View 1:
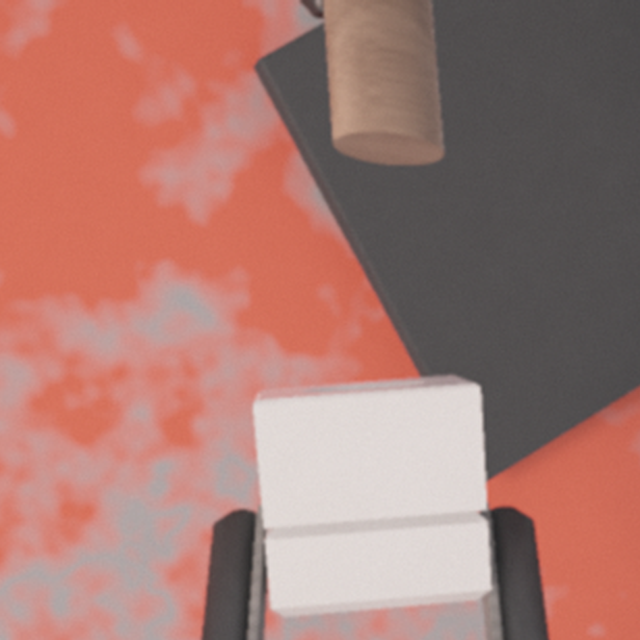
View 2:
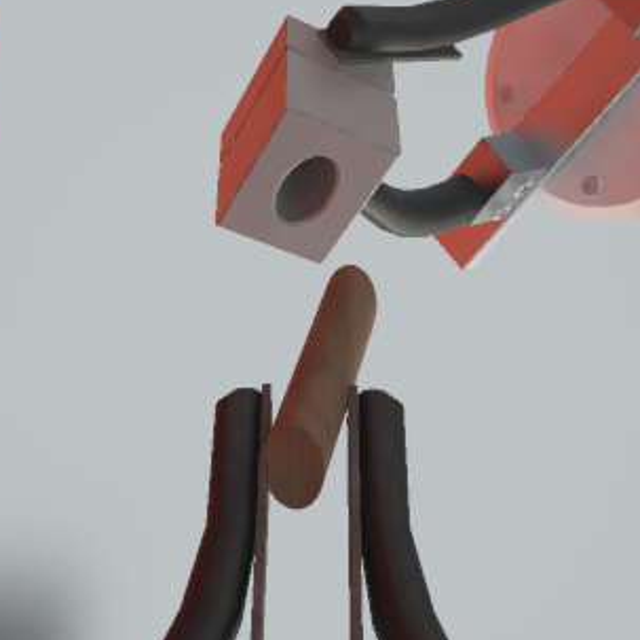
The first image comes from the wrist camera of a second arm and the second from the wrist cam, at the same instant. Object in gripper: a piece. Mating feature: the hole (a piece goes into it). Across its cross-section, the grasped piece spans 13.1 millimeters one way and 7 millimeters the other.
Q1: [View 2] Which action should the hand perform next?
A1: Tilt the piece's tail end 13.7 degrees right and 8.9 degrees away from the camera, pivoting on its tip. Turn it 26.8 degrees clockwise, as seen from its tail end. Shift the piece 5.7 mm left and 2.0 mm away from the camera. Then guide it straight in.

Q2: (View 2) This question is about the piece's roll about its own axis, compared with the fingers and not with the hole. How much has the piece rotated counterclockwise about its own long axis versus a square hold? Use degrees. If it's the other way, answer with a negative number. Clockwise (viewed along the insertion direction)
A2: -0.9
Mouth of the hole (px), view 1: (362, 386)
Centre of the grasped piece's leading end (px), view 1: (389, 149)
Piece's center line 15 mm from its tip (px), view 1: (379, 17)
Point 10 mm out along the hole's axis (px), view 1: (355, 297)
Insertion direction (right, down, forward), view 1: [0.07, 0.98, 0.17]
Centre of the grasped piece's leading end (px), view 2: (350, 306)
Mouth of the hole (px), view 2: (305, 192)
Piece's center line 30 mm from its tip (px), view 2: (293, 468)
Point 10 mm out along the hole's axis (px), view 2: (305, 239)
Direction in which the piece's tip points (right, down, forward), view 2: [0.23, -0.64, 0.74]
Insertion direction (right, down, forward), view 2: [-0.01, -0.76, 0.65]
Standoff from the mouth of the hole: 25.2 mm
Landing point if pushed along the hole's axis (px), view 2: (344, 180)
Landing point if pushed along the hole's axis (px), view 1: (405, 386)

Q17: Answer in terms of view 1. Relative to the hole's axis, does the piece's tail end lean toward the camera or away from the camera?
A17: Away

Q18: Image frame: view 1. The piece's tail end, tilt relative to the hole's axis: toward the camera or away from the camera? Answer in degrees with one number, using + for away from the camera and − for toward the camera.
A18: +16.3
